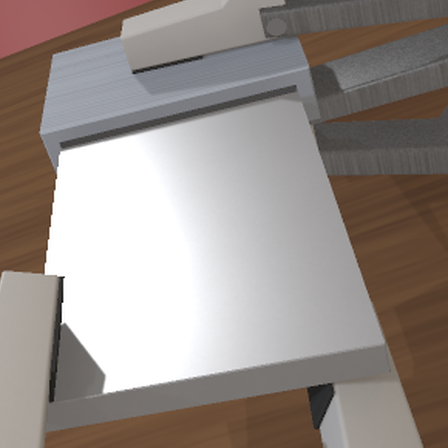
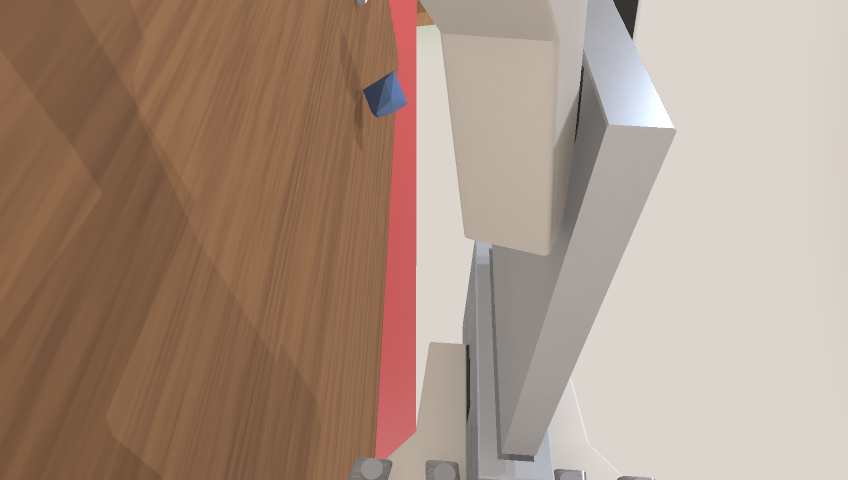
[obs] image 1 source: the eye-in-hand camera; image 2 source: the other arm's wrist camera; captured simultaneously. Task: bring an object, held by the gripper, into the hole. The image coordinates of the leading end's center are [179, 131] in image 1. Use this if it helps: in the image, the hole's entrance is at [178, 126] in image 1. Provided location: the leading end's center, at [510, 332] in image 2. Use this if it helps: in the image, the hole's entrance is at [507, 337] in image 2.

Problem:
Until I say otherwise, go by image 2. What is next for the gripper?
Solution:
It's lined up and straight, so guide it straight in.

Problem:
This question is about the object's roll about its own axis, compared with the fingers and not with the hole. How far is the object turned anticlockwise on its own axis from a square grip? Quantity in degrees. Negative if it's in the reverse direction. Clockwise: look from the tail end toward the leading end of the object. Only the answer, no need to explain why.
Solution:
+21.7
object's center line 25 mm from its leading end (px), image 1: [185, 200]
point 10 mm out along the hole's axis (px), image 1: [180, 151]
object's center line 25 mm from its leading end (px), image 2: [529, 255]
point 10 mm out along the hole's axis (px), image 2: [514, 310]
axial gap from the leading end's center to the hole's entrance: 2 mm
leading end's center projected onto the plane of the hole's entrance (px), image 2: [508, 338]
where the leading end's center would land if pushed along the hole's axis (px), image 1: [179, 125]

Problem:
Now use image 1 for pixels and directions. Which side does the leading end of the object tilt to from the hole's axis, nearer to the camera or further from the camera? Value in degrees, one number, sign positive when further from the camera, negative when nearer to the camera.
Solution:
0.0
